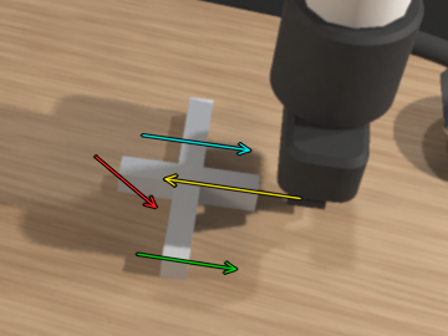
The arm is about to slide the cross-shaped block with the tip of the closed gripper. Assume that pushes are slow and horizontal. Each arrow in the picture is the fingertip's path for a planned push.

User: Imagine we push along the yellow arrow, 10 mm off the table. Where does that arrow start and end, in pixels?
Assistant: From [300, 198] to [165, 179]

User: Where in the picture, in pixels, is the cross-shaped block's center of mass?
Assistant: [188, 183]

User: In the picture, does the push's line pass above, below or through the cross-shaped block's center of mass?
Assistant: Through it

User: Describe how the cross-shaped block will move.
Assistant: It slides along with almost no turn.
